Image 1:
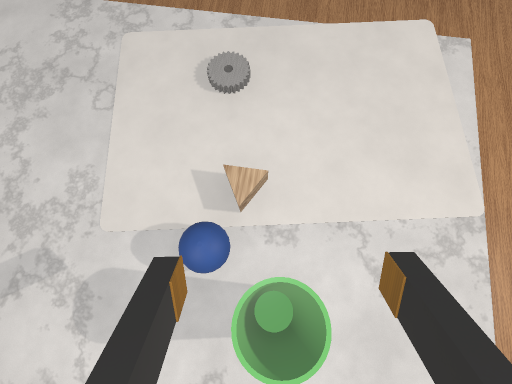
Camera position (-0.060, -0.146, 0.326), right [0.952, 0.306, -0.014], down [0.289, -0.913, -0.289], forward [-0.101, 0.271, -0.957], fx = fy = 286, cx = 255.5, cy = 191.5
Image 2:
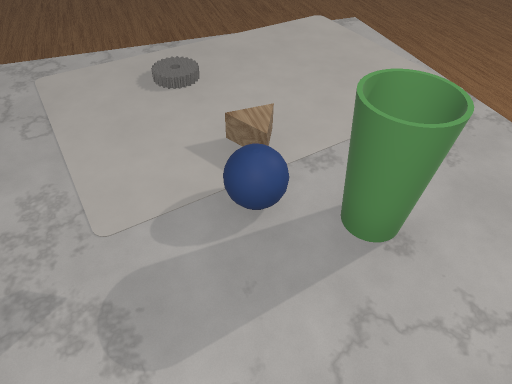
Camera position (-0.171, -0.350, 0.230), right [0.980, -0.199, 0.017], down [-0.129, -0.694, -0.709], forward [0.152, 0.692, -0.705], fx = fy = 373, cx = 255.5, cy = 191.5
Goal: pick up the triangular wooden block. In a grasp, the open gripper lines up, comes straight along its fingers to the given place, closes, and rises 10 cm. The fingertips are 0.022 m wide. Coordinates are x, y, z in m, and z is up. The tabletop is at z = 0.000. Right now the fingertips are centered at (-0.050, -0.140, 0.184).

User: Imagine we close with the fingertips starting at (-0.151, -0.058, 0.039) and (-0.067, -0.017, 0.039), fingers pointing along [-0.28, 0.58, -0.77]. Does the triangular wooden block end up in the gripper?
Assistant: No
